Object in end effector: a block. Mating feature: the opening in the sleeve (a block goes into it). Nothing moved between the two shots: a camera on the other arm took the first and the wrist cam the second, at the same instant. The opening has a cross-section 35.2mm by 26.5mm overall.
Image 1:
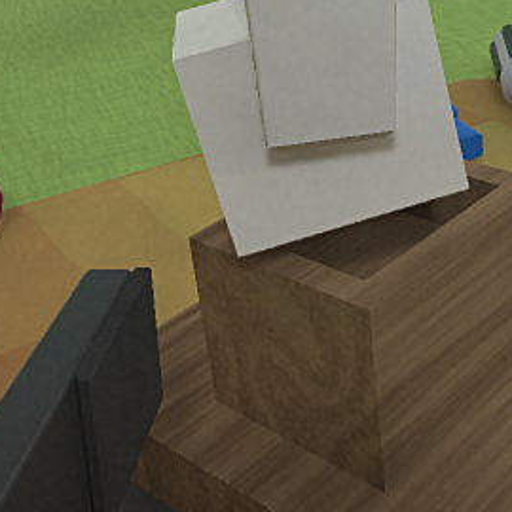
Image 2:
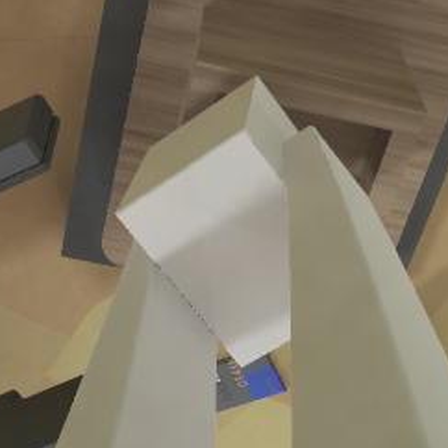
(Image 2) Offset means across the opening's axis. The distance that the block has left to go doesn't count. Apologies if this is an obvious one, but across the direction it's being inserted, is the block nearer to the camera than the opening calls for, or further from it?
nearer
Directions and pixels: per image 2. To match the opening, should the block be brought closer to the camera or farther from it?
Farther
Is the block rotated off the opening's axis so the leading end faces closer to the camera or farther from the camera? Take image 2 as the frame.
farther
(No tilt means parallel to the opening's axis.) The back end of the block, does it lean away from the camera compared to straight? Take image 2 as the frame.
No
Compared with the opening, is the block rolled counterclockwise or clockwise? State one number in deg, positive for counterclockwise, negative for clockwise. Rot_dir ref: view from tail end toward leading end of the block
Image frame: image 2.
-40
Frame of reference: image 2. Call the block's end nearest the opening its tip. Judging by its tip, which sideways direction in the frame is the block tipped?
Right
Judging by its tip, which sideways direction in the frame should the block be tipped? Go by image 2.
Left
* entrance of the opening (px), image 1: [372, 207]
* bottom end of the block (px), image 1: [343, 188]
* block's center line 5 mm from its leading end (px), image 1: [335, 159]
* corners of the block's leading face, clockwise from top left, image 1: [232, 186], [429, 129], [469, 190], [239, 259]
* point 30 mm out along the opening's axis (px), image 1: [358, 30]
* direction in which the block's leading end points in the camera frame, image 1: [0.22, 0.90, 0.39]
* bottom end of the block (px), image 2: [255, 180]
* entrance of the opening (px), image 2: [288, 168]
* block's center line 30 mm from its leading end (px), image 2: [243, 253]
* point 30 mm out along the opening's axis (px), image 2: [296, 258]
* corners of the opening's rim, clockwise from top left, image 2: [217, 91], [392, 130], [352, 239], [189, 205]
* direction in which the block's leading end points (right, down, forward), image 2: [0.07, -0.33, 0.94]
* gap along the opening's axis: 6.6 mm
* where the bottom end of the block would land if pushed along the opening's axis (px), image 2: [254, 163]
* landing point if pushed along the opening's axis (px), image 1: [346, 226]
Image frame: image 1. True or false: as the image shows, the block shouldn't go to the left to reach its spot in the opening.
True
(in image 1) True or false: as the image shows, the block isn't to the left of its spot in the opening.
False
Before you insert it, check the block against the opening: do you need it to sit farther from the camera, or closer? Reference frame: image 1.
Farther
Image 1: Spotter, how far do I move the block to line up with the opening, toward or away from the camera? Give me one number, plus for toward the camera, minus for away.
-5.3 mm
